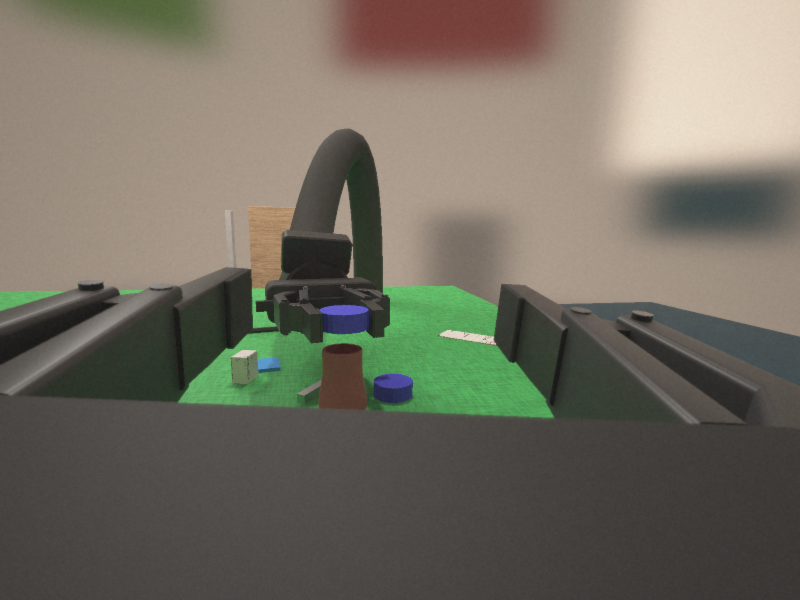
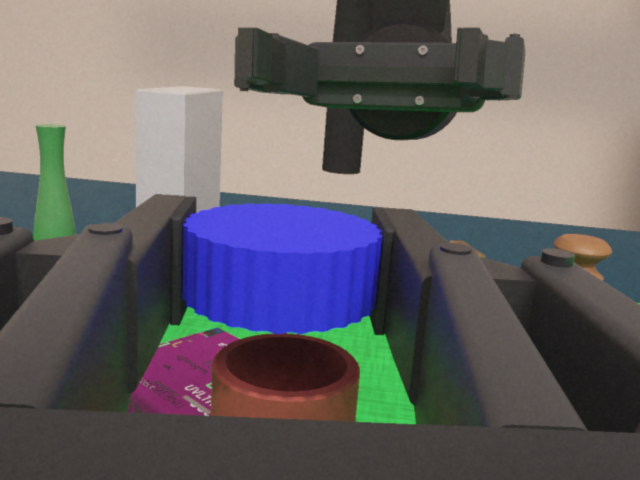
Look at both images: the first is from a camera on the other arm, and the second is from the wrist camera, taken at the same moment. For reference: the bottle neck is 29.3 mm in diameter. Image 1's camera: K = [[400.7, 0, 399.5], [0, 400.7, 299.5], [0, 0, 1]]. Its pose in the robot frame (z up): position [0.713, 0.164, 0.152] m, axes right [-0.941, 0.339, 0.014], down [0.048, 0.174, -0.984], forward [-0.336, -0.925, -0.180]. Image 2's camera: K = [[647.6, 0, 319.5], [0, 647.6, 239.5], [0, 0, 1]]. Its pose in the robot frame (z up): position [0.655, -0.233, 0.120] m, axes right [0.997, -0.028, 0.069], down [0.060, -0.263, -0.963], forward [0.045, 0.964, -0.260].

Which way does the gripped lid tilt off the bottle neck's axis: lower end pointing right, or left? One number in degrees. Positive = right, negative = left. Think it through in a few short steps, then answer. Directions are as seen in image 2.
Lower end at (279,295)
10 mm back along its center line: (282,244)
If it were straight, that would be at (282,244)
The difference has a component of 0.0 px left
At about 5.44 px/mm, that's 0.0 / 5.44 = 0.0 mm
Its top leans asin(0.0 / 10) = 0° that way
So: 0

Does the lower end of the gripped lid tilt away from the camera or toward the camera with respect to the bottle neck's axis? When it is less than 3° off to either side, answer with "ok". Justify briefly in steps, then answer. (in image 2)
Lower end at (279,295)
10 mm back along its center line: (282,244)
If it were straight, that would be at (282,244)
The difference has a component of 0.0 px away from the camera
At about 1.47 px/mm, that's 0.0 / 1.47 = 0.0 mm
Its top leans asin(0.0 / 10) = 0° that way
So: ok

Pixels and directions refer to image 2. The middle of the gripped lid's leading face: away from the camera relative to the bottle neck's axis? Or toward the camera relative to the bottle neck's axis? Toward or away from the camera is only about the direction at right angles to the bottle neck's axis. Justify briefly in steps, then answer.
Image 2: lower end at (279,295), bottle neck at (286,361)
Image 1: lower end at (344,328), bottle neck at (342,348)
Let g be the gap along the axis, d the offset away from image 2's camera, and s the offset to the right in image 2
s ≈ -2.1 mm
In image 2 it looks 12.2 mm out along the axis: 0.9 g + 0.44 d = 12.2
In image 1 it looks 15.0 mm out along the axis: 0.96 g - 0.29 d - 0.06 s = 15.0
Solving: g = 14.8 mm, d = -2.5 mm
So: toward
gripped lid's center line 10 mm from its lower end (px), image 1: (344,314)
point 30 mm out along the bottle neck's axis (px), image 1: (341,308)
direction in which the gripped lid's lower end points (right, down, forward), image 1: [-0.01, 0.98, 0.18]
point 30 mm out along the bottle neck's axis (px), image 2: (295,214)
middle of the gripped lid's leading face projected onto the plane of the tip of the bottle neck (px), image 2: (275,366)
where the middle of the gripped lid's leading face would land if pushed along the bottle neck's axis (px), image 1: (344,347)

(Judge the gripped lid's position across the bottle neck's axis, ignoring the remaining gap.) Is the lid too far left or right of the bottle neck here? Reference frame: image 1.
right
